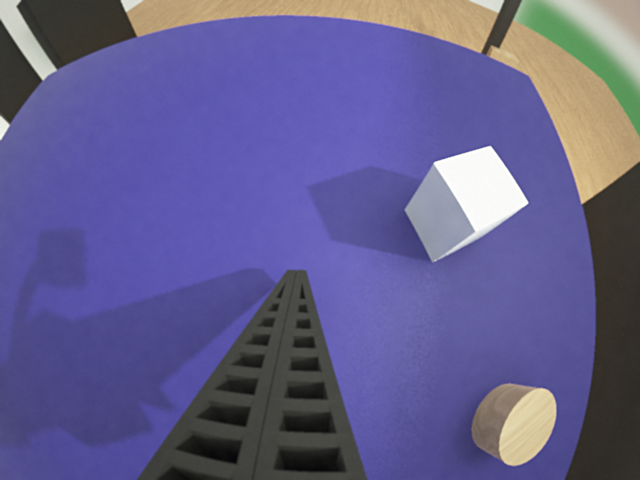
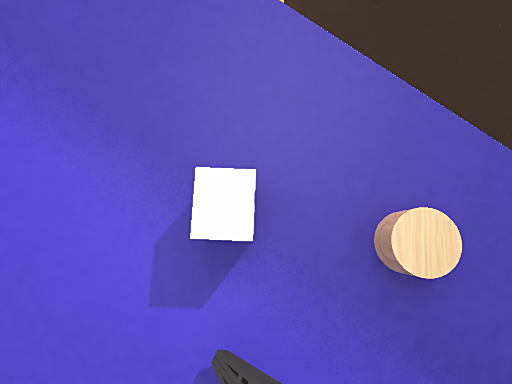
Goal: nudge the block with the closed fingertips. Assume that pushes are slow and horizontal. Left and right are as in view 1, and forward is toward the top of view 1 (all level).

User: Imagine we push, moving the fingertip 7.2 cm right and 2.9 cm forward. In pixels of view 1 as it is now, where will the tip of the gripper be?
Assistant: (443, 218)

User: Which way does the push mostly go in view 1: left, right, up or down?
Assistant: right

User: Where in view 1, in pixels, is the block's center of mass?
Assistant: (463, 206)

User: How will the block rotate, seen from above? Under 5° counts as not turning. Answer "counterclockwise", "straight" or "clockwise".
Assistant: straight

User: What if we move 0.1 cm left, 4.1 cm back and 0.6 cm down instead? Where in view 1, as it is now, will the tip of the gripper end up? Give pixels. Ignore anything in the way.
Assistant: (295, 372)

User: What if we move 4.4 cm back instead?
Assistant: (296, 380)

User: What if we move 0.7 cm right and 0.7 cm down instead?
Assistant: (314, 281)

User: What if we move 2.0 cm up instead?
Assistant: (292, 267)

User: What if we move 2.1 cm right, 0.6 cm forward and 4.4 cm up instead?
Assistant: (361, 224)
